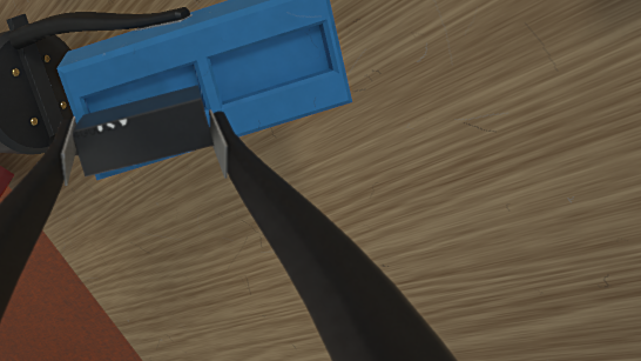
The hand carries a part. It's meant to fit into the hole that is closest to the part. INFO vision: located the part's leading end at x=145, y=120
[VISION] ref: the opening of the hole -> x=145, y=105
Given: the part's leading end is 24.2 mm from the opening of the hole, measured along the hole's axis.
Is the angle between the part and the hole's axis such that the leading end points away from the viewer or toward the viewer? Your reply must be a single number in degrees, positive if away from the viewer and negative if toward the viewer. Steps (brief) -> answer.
Leading end at x=145, y=120
20 mm back along its center line: x=142, y=136
If it were straight, that would be at x=149, y=138
The difference has a component of 3.6 px toward the viewer
At about 2.89 px/mm, that's 3.6 / 2.89 = 1.2 mm
Its tail end leans asin(1.2 / 20) = 3° that way, so its leading end points away from the viewer
=> 3

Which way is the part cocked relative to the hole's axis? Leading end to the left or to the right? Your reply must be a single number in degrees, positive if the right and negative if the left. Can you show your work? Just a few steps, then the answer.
Leading end at x=145, y=120
20 mm back along its center line: x=142, y=136
If it were straight, that would be at x=149, y=138
The difference has a component of 6.3 px to the left
At about 3.04 px/mm, that's 6.3 / 3.04 = 2.1 mm
Its tail end leans asin(2.1 / 20) = 6° that way, so its leading end points to the right
=> 6

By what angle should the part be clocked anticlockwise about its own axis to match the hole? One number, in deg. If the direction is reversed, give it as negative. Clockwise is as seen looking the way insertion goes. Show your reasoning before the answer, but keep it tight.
Across its leading end, its midline runs from x=90, y=134 to x=202, y=105
Matched to the hole, that would run from x=91, y=135 to x=201, y=104
So it's rolled about 1° clockwise
=> 1

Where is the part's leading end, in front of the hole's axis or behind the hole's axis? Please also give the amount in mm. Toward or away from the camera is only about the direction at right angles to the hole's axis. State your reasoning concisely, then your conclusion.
Leading end at x=145, y=120, hole at x=145, y=105
Gap along the axis ≈ 24.2 mm
Pushed straight in, it lands at x=142, y=103
Its miss has a component of 2.6 px toward the viewer
Scale that way ≈ 2.3 px/mm
Offset = 2.6 / 2.3 = 1.1 mm
=> in front, 1.1 mm

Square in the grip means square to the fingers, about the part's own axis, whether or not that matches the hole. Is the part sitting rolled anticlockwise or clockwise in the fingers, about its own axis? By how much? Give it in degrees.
anticlockwise, 13°

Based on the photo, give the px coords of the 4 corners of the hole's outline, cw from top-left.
x=83, y=99, x=194, y=64, x=207, y=110, x=99, y=144

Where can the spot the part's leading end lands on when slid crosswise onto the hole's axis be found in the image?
x=149, y=122
